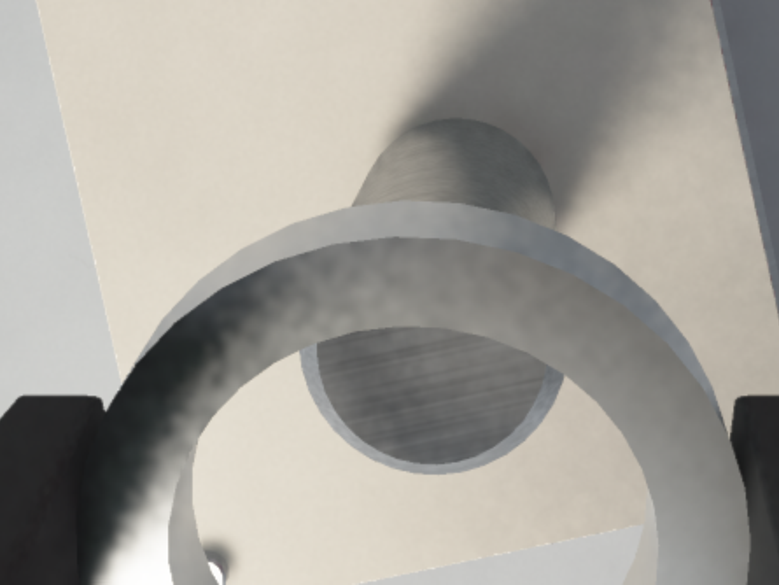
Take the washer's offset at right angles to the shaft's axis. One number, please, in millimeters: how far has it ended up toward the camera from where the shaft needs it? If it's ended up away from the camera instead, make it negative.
-5.6 mm
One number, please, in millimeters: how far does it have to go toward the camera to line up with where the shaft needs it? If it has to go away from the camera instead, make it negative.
+5.6 mm
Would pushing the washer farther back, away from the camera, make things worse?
Yes
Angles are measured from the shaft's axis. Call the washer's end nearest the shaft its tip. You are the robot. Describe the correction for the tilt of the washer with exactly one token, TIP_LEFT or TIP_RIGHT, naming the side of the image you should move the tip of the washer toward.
TIP_RIGHT
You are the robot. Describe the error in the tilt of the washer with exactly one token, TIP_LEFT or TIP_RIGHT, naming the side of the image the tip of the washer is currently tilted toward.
TIP_LEFT
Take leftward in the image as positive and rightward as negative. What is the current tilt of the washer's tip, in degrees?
2°
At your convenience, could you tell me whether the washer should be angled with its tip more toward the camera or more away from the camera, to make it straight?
Away
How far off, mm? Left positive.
-1.0 mm
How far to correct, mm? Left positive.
1.0 mm
